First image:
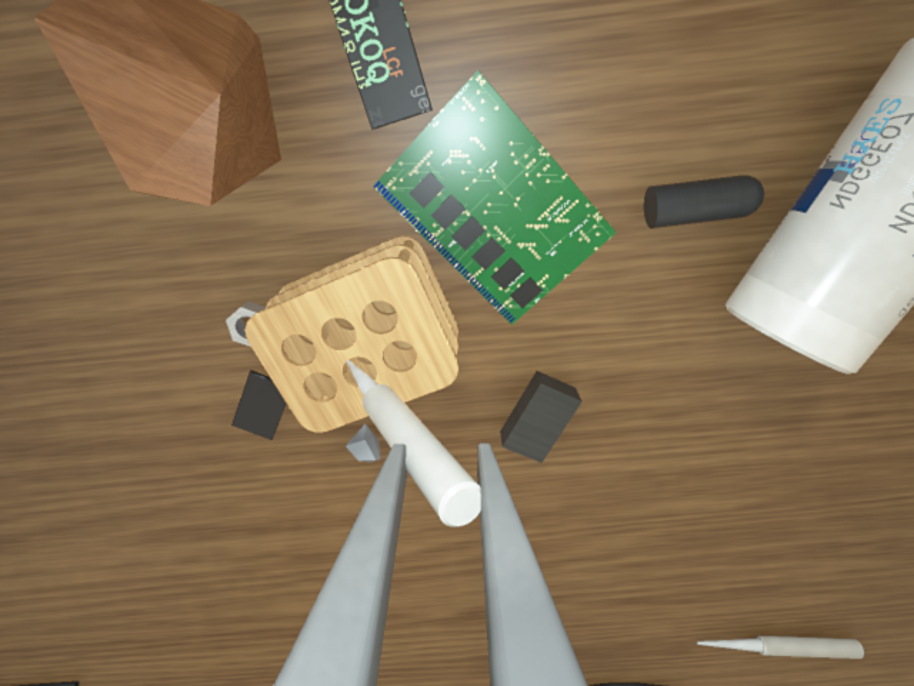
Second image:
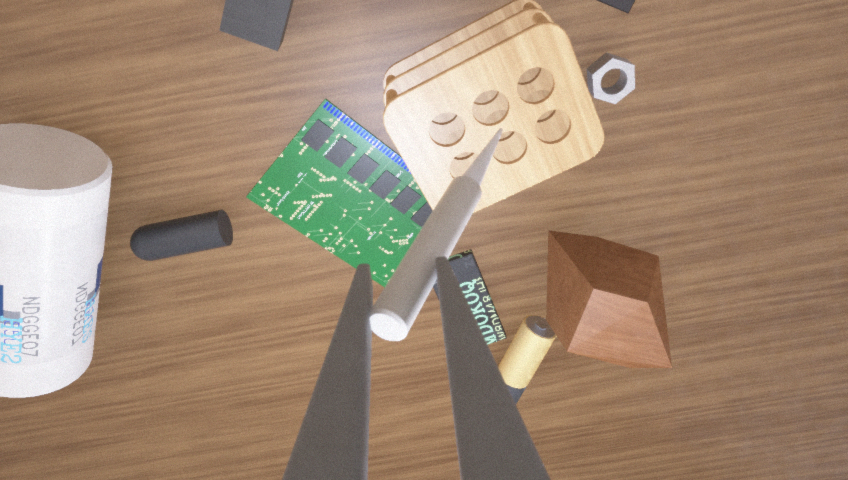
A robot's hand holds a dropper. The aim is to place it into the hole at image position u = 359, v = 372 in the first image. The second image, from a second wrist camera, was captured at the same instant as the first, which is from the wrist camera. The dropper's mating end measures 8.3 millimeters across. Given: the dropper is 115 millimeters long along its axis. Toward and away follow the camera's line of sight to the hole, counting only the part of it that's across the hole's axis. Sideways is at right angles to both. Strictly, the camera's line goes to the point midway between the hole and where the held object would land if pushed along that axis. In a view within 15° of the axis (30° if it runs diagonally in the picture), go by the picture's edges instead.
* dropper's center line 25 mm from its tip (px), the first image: (363, 381)
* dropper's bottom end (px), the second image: (501, 129)
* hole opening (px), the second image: (490, 108)
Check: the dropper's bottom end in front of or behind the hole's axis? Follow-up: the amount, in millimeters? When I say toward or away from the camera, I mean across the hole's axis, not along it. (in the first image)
5 mm in front
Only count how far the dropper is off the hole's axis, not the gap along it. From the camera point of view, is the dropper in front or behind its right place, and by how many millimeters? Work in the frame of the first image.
In front, 5 mm
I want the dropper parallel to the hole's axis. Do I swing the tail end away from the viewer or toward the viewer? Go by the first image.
away
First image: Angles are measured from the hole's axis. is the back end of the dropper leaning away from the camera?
no
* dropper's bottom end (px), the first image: (348, 361)
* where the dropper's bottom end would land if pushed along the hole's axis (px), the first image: (350, 356)
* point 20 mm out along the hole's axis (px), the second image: (498, 127)
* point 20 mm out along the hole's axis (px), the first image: (351, 393)
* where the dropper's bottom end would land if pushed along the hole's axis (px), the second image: (499, 125)
